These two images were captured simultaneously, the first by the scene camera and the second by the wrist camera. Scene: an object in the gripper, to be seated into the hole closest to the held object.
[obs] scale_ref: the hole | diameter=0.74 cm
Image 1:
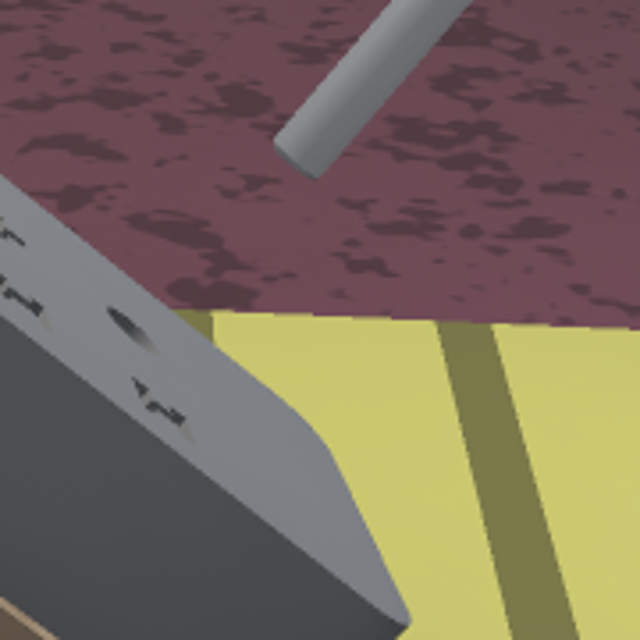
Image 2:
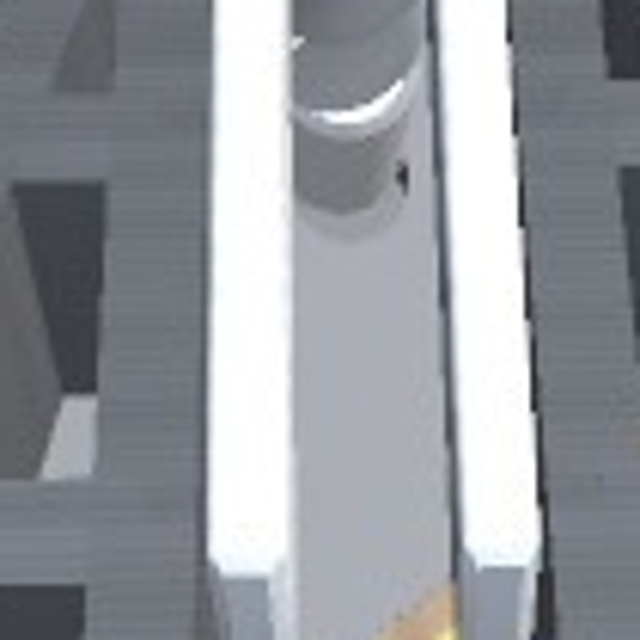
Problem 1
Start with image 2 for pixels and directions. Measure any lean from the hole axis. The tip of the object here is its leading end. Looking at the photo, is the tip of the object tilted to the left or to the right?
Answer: To the left.
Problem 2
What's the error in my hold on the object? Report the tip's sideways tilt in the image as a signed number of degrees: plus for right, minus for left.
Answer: -2°
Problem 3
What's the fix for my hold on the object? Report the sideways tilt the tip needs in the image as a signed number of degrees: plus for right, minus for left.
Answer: 2°
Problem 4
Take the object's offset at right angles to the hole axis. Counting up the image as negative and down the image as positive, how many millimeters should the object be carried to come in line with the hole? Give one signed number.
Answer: -2 mm
